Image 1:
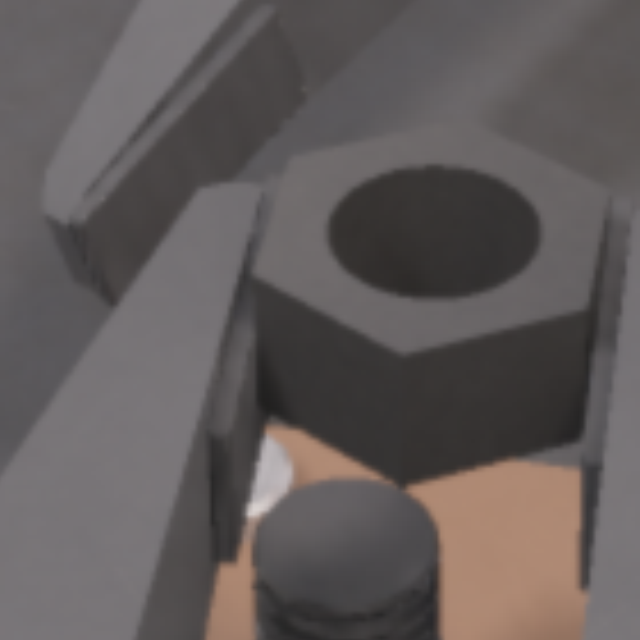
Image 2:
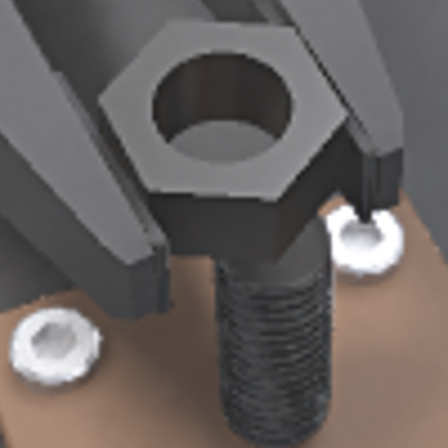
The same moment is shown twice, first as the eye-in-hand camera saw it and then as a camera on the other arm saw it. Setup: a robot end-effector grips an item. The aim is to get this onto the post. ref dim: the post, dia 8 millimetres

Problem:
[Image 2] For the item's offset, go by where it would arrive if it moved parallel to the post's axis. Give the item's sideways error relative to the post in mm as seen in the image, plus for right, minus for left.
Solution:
-3.0 mm
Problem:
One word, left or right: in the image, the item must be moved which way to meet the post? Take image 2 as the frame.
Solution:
right
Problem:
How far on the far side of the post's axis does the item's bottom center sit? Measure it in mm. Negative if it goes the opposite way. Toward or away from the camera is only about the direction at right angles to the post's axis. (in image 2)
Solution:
-2.0
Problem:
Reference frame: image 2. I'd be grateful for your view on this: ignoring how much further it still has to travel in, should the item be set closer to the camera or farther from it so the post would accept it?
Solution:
farther
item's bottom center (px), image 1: (433, 367)
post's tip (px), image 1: (346, 540)
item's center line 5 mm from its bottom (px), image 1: (434, 267)
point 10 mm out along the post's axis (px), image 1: (342, 357)
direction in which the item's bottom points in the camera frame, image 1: [-0.02, 0.87, 0.50]
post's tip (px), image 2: (272, 239)
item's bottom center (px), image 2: (223, 174)
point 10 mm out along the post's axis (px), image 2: (271, 141)
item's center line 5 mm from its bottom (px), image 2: (222, 125)
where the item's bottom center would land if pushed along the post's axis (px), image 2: (227, 265)
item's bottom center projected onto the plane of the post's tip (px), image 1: (434, 538)
